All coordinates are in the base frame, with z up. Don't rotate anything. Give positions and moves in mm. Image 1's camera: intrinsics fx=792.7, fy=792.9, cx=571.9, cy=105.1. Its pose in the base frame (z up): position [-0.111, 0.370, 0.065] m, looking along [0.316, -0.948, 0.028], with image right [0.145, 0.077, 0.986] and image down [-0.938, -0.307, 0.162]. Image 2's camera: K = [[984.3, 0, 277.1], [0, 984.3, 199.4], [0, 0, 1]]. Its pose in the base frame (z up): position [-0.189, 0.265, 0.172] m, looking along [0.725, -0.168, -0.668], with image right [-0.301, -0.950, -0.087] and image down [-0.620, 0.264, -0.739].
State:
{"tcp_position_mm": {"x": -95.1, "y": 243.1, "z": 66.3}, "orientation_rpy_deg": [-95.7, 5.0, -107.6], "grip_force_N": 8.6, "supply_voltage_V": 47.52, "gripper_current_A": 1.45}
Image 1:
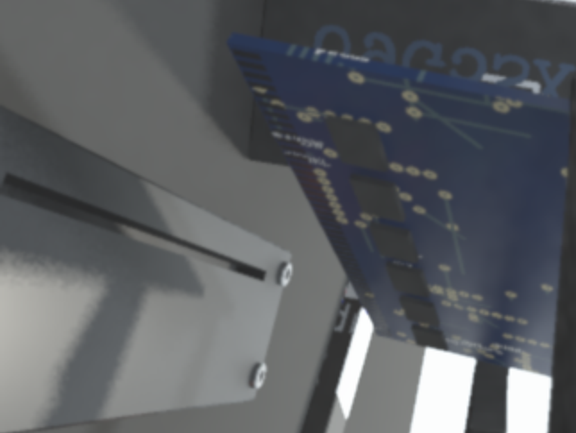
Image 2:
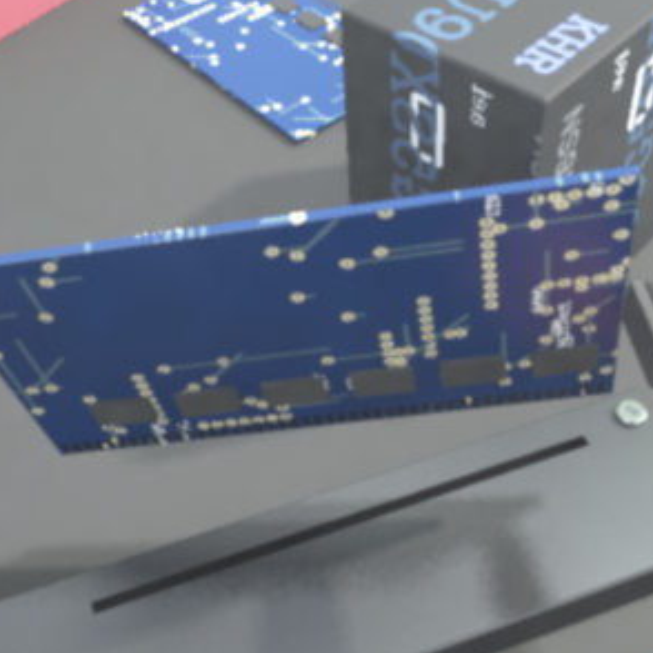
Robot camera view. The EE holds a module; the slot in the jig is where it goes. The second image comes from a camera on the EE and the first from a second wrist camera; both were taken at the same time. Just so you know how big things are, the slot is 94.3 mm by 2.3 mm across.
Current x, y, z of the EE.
{"x": -95.1, "y": 243.1, "z": 66.3}

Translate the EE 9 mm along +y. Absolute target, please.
{"x": -95.1, "y": 252.1, "z": 66.3}

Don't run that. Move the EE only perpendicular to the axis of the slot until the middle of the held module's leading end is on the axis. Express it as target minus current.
{"x": -6.4, "y": -0.9, "z": 0.0}
